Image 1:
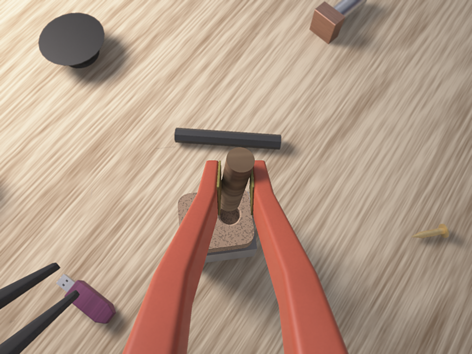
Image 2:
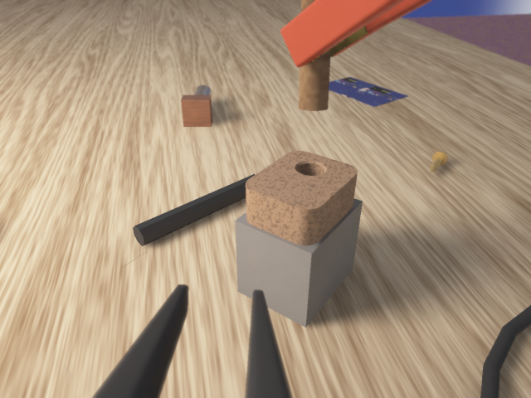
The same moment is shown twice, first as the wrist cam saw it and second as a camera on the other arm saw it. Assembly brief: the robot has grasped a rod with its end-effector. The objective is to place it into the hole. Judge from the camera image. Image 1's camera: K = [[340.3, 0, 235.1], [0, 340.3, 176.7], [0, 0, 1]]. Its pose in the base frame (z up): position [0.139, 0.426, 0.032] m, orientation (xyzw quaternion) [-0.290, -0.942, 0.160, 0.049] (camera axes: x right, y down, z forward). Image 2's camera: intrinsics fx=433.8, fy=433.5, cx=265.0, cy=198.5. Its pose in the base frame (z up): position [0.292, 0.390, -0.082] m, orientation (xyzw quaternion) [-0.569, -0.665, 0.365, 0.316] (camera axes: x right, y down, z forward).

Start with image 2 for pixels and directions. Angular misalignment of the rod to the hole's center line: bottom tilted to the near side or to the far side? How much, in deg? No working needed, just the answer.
Near side, 10 degrees
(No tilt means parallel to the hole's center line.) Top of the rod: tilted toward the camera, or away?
Away
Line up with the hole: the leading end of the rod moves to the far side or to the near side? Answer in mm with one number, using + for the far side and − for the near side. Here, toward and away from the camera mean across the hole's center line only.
-0.5
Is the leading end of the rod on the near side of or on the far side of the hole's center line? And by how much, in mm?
Far side, 0.5 mm
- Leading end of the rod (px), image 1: (228, 200)
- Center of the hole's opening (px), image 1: (229, 214)
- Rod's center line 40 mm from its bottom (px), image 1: (238, 165)
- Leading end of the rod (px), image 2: (313, 108)
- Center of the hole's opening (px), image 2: (310, 167)
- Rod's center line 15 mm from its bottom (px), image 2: (314, 71)
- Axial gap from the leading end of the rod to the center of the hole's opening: 28.3 mm
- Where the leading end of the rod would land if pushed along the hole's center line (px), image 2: (309, 167)
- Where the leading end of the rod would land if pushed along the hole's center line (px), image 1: (229, 212)
